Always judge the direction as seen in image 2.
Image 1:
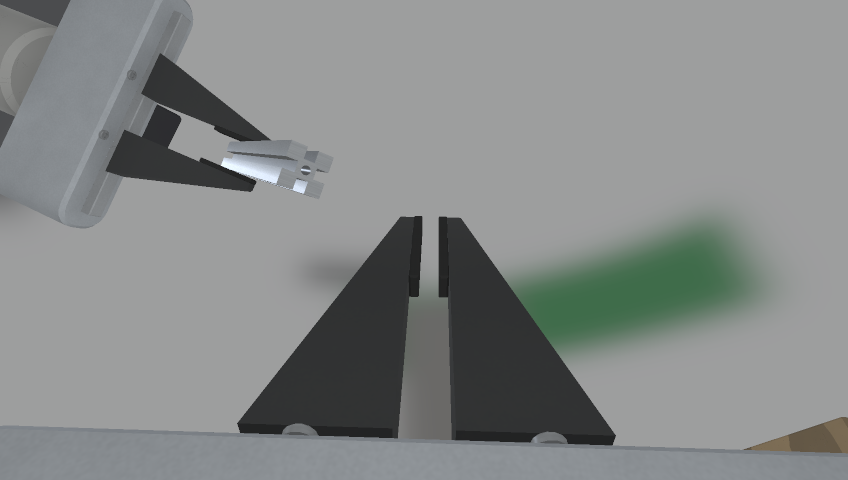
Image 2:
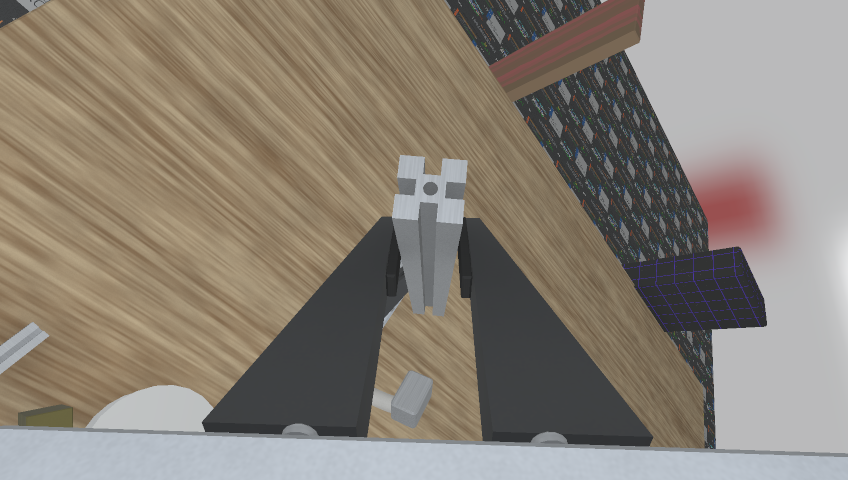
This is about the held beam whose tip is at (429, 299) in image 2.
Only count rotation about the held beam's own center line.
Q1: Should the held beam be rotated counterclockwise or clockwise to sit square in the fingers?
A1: Counterclockwise

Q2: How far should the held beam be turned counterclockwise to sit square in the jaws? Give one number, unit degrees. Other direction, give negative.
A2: 4
